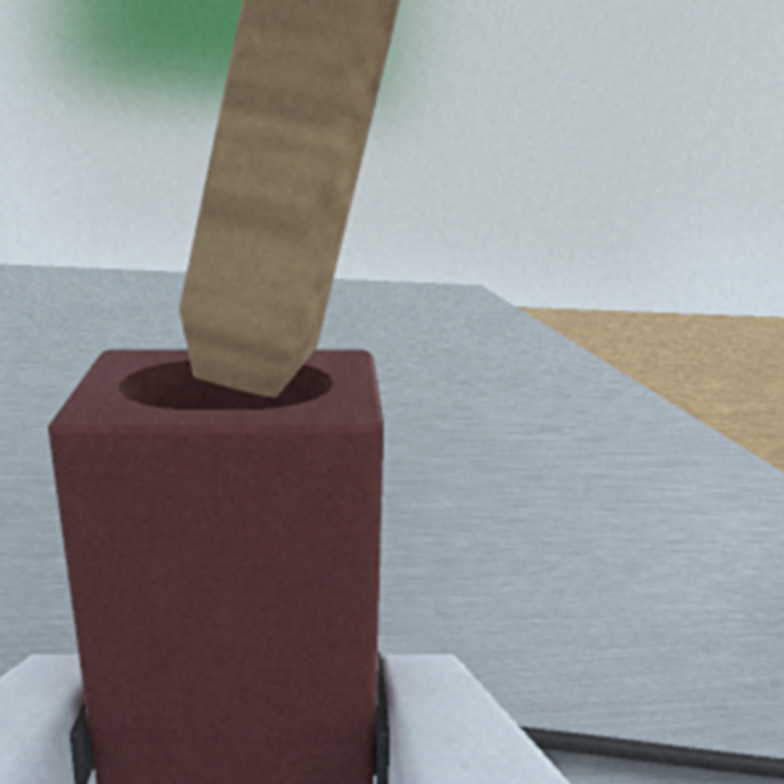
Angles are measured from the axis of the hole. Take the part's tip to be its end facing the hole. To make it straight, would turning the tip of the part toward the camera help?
No
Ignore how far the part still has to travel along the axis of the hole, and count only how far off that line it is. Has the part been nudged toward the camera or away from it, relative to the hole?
Toward it
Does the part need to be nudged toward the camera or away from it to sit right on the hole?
Away from it
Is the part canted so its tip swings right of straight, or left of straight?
Left
